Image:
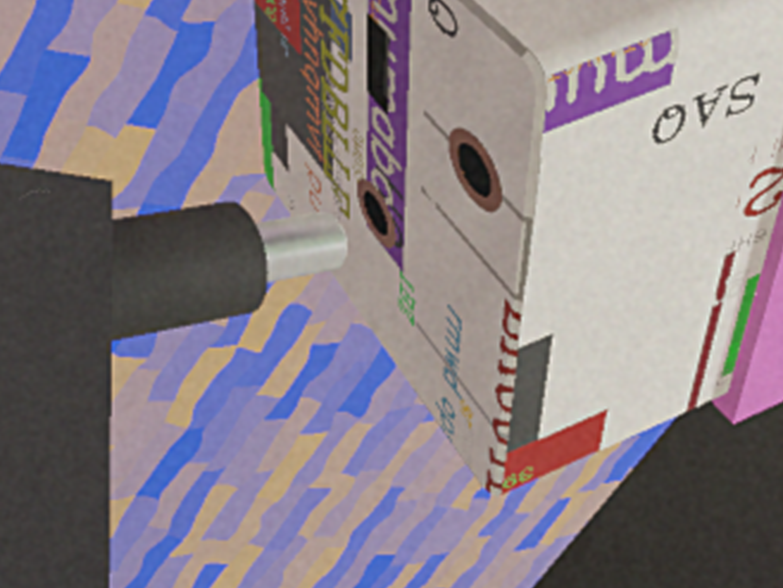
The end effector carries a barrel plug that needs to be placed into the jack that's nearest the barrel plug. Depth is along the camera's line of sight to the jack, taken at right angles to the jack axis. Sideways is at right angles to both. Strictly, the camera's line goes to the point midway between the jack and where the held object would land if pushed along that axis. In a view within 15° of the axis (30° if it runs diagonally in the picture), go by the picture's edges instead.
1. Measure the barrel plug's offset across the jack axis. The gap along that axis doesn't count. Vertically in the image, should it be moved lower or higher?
Higher
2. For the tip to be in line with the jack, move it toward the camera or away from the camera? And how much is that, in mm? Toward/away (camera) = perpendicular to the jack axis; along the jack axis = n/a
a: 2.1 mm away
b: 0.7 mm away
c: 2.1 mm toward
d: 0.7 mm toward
a
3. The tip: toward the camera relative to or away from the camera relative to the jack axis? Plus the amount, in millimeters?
toward, 2.1 mm
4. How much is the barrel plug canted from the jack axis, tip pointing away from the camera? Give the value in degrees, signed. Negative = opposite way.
16
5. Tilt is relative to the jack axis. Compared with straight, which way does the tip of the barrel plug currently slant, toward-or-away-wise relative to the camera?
Away from the camera
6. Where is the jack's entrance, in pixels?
(474, 169)
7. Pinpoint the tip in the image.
(335, 239)
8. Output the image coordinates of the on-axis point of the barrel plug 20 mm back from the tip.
(152, 271)
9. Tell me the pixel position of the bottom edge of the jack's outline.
(487, 196)
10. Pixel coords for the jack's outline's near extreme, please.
(486, 164)
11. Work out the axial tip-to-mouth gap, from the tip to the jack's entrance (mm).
17.3 mm
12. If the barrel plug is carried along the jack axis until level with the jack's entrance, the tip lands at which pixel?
(489, 179)
